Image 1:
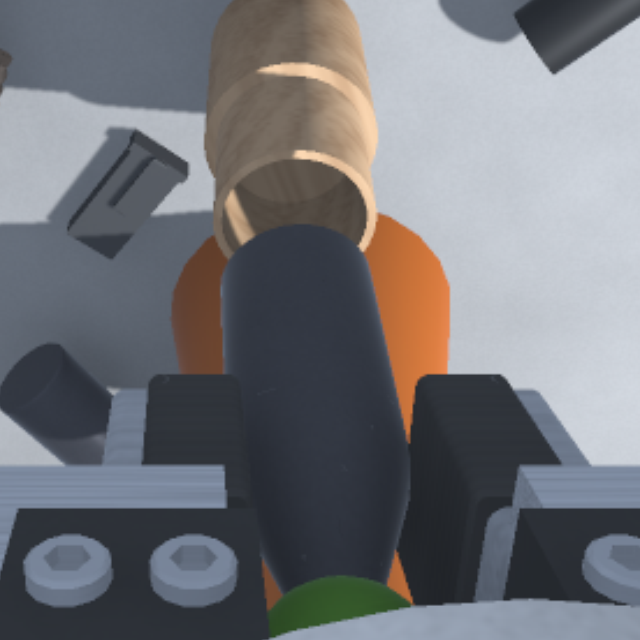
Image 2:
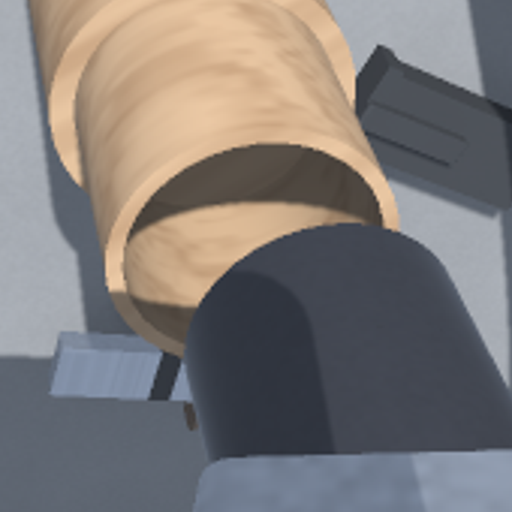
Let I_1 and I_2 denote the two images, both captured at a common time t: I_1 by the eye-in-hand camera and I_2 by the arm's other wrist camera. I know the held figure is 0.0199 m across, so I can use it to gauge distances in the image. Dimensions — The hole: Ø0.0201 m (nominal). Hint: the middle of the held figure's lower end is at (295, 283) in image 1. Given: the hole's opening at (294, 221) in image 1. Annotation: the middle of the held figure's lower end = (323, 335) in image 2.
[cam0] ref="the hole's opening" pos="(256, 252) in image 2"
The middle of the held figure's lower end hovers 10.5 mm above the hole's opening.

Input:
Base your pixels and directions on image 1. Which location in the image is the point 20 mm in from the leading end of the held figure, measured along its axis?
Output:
(308, 389)
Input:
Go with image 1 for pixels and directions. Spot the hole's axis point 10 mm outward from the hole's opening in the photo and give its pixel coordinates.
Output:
(296, 265)
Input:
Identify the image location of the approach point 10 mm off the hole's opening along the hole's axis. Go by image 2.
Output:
(285, 339)
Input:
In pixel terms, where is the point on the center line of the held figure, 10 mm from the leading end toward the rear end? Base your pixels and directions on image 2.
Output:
(359, 429)
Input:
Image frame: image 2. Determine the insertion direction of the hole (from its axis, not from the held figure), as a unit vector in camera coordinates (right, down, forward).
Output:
[-0.30, -0.59, 0.74]
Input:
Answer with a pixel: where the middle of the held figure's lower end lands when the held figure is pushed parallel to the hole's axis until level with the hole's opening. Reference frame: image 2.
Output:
(290, 245)
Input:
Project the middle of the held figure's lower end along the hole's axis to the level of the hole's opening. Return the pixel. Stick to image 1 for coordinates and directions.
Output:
(293, 237)
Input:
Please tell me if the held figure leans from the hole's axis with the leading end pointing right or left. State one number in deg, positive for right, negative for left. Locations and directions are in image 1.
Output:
-3
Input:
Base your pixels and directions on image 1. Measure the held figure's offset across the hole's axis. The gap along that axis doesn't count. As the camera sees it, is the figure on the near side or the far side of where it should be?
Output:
the far side
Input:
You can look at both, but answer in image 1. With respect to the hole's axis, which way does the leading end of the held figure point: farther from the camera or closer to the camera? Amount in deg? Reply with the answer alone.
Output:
0°
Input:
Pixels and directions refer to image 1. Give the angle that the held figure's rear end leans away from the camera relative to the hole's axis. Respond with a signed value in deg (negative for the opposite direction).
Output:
0
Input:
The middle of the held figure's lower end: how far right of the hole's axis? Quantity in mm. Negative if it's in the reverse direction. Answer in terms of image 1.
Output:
-0.2
